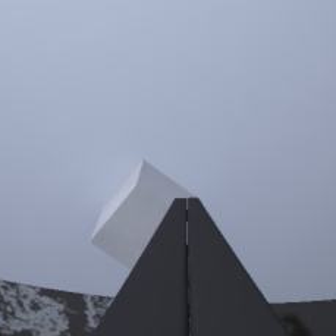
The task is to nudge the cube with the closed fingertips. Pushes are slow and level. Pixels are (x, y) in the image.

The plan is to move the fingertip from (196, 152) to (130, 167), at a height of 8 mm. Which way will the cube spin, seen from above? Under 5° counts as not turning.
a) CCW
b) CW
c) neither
a
